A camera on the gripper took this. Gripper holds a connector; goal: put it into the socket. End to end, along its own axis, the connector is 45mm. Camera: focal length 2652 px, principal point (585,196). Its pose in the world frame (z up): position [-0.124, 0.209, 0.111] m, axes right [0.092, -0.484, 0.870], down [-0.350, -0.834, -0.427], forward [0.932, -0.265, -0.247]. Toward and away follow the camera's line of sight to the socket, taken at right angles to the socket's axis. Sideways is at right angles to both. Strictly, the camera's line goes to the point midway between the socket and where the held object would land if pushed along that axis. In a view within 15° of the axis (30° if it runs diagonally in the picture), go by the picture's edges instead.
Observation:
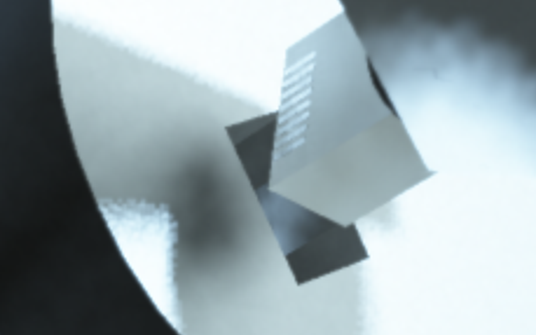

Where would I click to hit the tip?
(313,138)

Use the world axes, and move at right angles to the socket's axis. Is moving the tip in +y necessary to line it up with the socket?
No

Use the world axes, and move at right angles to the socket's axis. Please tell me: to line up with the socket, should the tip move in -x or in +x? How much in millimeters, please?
+x, 1.3 mm

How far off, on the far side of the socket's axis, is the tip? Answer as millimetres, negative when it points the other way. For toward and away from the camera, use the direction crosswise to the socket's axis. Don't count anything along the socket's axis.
-2.1

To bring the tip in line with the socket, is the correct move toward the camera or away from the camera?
Away

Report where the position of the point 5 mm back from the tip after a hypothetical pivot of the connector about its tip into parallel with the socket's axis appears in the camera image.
(356,111)

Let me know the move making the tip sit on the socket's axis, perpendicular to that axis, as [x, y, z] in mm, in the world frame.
[1.3, -2.9, 1.2]

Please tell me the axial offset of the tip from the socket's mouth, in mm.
6.7 mm

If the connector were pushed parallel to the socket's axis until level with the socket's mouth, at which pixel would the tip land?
(259,172)

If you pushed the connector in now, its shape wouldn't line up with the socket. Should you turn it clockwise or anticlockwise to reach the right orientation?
Turn it anticlockwise.

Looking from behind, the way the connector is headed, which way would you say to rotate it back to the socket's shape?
Counterclockwise.

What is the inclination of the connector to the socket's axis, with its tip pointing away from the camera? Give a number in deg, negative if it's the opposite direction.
-3

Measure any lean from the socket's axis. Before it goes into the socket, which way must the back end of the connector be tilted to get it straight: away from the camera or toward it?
The back end must be tilted 3° toward the camera.
